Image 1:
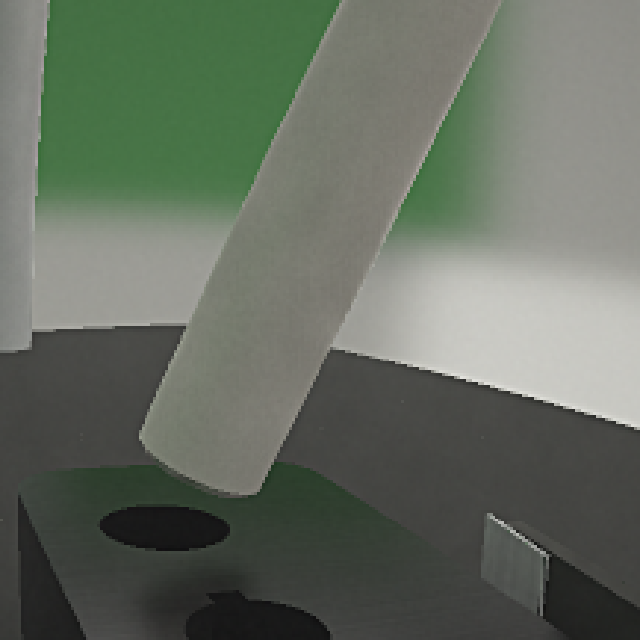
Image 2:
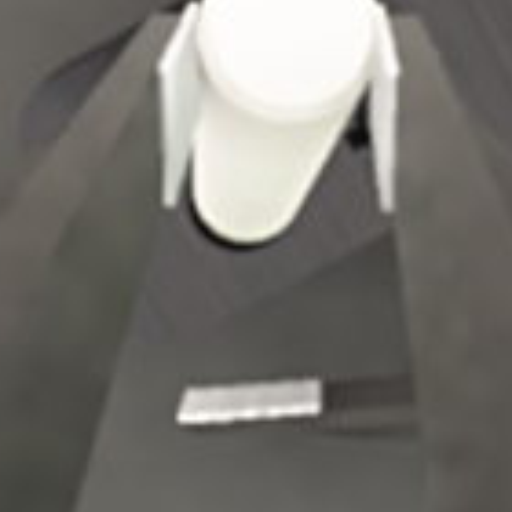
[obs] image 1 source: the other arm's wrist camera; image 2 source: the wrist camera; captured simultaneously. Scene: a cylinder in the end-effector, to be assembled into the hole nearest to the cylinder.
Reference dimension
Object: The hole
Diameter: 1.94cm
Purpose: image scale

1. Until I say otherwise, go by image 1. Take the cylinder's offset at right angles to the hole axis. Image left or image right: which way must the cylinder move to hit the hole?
Image left
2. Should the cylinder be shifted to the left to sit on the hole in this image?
Yes
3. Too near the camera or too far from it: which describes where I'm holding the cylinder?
Too near the camera.
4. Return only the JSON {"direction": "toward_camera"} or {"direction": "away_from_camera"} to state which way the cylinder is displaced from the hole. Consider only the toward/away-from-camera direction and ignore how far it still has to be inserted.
{"direction": "toward_camera"}
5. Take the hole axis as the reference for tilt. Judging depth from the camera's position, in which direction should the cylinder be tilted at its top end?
Away from the camera's position
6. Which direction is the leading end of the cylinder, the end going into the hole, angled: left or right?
left
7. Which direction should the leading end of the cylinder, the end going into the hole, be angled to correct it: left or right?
right
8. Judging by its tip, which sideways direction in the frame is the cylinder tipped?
Left
